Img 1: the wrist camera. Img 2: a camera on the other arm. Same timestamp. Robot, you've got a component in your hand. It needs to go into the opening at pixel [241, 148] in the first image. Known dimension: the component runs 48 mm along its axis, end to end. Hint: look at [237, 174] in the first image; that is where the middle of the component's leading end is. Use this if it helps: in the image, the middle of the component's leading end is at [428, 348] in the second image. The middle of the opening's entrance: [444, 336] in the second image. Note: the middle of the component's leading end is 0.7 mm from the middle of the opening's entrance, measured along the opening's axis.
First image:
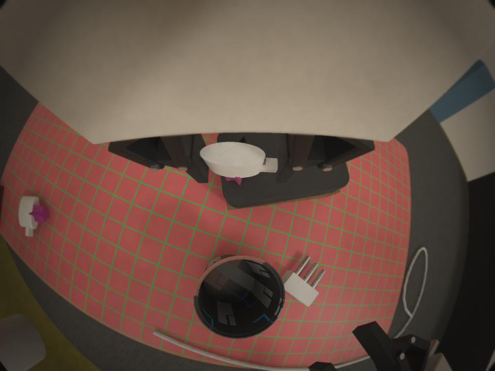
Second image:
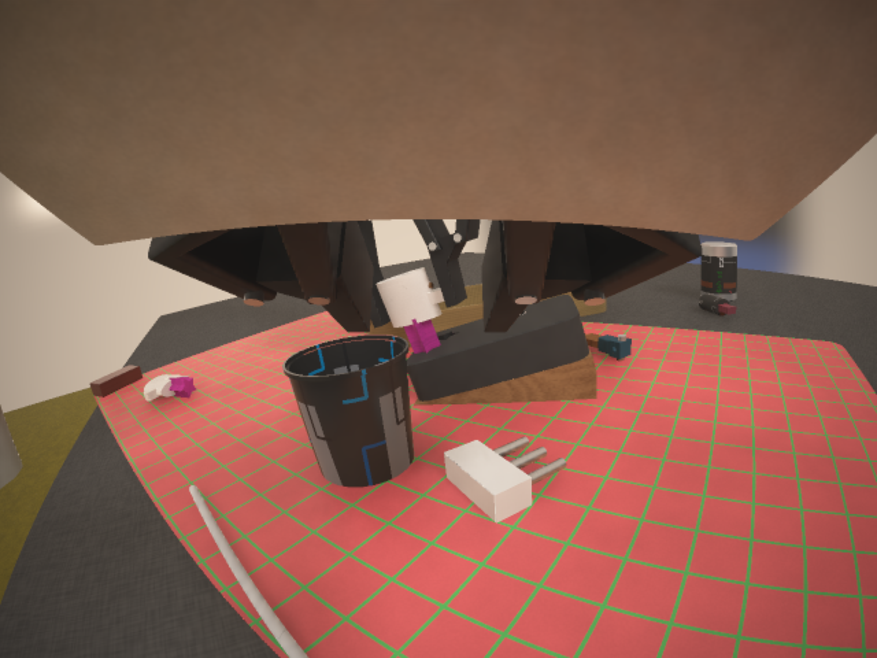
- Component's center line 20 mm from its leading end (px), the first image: [235, 167]
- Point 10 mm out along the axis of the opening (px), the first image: [240, 142]
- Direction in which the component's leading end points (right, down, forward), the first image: [0.00, 0.16, 0.99]
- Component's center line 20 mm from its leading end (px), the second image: [416, 319]
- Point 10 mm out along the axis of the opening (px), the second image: [439, 322]
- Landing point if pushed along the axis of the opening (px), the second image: [428, 349]
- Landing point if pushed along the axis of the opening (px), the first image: [237, 174]

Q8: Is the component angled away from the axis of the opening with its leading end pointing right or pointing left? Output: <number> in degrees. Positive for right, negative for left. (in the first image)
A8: 0

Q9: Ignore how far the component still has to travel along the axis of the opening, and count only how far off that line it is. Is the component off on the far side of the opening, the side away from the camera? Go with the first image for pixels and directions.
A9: No

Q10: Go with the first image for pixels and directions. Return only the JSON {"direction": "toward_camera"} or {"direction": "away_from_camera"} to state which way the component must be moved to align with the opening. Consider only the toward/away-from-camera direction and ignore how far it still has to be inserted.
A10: {"direction": "away_from_camera"}

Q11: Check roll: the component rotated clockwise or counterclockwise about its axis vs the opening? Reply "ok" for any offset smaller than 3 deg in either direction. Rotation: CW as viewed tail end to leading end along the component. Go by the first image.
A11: Clockwise

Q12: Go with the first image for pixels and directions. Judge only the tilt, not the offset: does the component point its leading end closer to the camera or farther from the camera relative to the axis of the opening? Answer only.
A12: Farther

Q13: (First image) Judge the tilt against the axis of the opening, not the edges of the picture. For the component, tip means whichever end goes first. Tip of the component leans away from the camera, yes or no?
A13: Yes

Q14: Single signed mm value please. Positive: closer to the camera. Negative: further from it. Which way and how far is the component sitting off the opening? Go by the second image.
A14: 19.0

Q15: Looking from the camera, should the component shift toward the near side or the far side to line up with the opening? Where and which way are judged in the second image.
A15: Far side
